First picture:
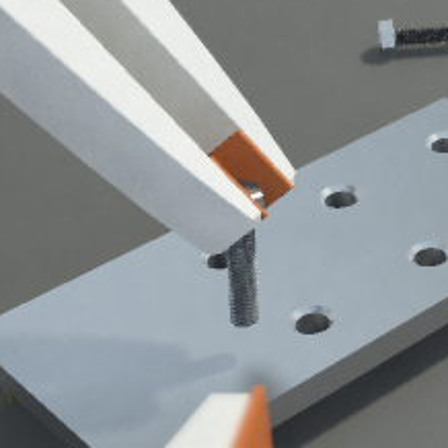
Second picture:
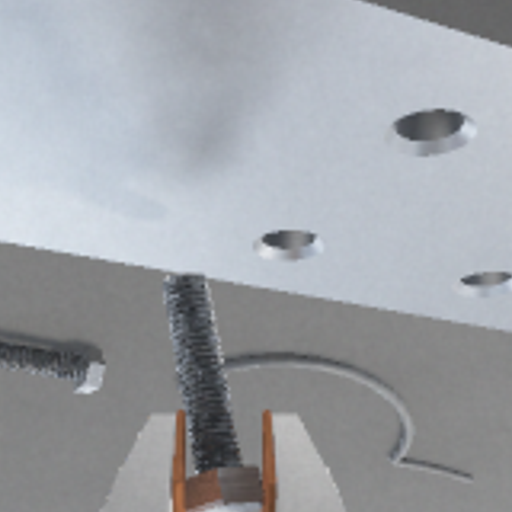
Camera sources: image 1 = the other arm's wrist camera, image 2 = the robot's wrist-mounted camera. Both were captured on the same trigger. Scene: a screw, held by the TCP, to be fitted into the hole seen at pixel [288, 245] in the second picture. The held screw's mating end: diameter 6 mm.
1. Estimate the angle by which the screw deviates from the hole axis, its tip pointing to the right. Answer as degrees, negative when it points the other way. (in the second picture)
-10

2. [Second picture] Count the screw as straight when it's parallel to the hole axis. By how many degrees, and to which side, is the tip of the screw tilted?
10° to the left

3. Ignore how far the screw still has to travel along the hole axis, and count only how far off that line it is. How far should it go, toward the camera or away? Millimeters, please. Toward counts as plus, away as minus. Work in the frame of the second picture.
-7.4 mm

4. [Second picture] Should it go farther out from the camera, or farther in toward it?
Farther out from the camera, 7.4 mm.

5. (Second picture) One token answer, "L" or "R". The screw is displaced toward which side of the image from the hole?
L

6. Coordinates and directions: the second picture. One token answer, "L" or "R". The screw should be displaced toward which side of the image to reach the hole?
R

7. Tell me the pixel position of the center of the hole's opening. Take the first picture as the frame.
(311, 319)

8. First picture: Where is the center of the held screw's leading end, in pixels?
(244, 321)

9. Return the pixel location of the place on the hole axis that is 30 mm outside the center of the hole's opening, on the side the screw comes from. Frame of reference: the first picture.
(295, 204)

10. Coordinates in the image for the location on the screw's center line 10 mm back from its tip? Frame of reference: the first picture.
(242, 278)

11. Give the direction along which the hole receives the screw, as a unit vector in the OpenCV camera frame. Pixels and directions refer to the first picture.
[0.00, 0.79, 0.62]

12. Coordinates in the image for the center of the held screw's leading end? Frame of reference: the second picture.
(184, 280)

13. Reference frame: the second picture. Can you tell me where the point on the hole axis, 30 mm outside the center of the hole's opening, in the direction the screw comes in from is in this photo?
(293, 461)

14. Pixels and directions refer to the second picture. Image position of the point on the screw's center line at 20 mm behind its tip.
(212, 429)

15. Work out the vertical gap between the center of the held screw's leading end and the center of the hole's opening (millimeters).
8.1

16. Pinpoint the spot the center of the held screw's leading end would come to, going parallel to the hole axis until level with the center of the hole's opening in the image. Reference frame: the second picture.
(185, 223)

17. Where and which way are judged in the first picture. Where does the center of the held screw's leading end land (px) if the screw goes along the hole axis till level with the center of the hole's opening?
(250, 351)
